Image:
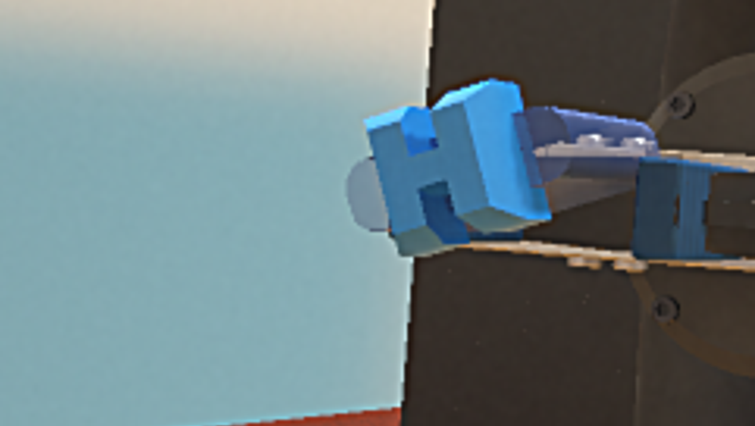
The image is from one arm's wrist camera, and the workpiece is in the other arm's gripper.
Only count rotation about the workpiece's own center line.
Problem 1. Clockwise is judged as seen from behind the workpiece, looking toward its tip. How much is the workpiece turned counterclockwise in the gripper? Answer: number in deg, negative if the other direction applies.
-20
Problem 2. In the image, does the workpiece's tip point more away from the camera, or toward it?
toward
